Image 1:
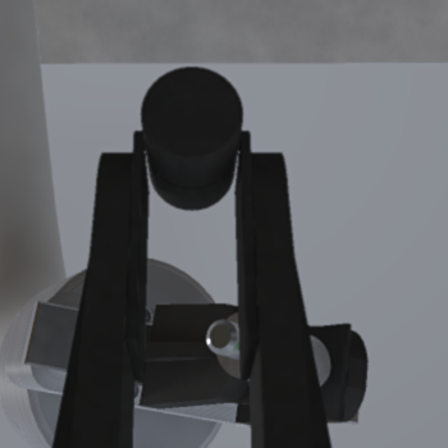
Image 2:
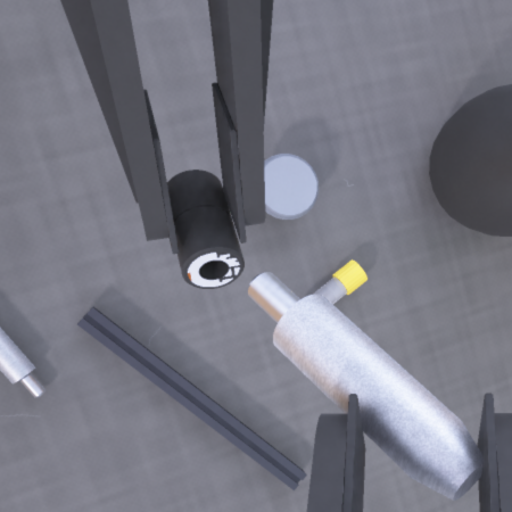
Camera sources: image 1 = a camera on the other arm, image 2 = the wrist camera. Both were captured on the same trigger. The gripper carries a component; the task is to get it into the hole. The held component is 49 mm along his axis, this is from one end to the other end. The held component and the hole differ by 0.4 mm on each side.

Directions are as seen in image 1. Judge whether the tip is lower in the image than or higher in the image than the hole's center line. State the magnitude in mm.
21.2 mm lower
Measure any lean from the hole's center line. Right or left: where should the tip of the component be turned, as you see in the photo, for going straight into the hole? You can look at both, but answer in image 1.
right
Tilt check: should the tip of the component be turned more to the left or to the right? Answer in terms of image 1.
right
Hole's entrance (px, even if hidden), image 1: (191, 169)
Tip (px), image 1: (220, 336)
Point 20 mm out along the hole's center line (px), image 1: (191, 204)
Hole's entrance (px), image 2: (214, 270)
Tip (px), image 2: (258, 282)
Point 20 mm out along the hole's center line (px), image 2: (234, 347)
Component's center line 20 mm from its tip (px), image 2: (336, 356)
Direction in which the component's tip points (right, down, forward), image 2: [-0.71, -0.60, 0.37]
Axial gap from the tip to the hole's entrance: 22.6 mm
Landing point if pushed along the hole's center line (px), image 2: (230, 190)
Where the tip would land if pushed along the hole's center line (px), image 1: (225, 317)
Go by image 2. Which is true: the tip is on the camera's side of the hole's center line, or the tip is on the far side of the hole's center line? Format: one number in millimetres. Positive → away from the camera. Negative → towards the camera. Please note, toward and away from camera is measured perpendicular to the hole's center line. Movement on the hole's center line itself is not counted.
-20.5
